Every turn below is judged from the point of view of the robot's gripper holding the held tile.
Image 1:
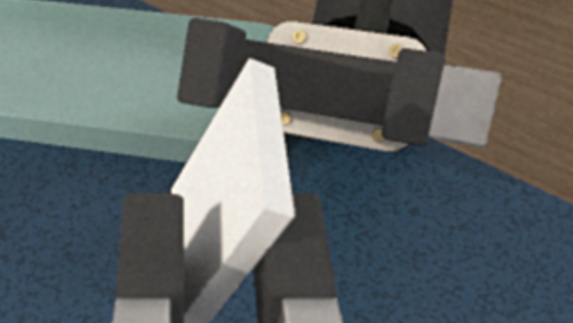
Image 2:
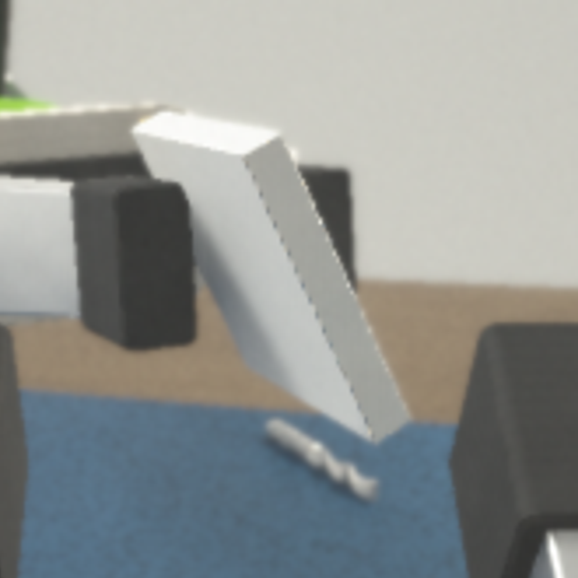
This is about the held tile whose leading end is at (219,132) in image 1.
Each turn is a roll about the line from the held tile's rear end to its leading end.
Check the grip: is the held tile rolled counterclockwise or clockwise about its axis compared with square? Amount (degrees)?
Clockwise, 24 deg
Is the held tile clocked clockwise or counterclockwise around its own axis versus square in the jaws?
Clockwise
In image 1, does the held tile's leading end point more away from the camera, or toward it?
Away
